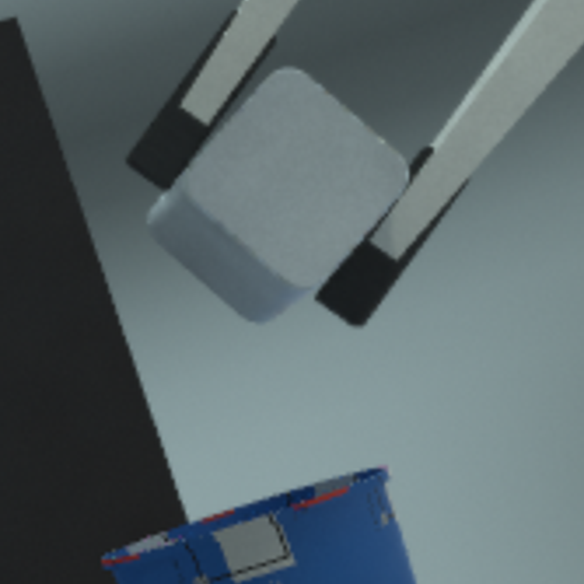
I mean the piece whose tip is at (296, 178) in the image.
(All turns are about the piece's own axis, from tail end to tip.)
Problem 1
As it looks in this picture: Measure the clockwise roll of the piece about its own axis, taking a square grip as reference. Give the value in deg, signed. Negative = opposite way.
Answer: 5.5
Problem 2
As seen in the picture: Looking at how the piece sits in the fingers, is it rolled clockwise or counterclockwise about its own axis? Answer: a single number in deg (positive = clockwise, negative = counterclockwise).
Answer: 5.5
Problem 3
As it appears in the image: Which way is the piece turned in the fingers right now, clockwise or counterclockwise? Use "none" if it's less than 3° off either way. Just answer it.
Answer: Clockwise
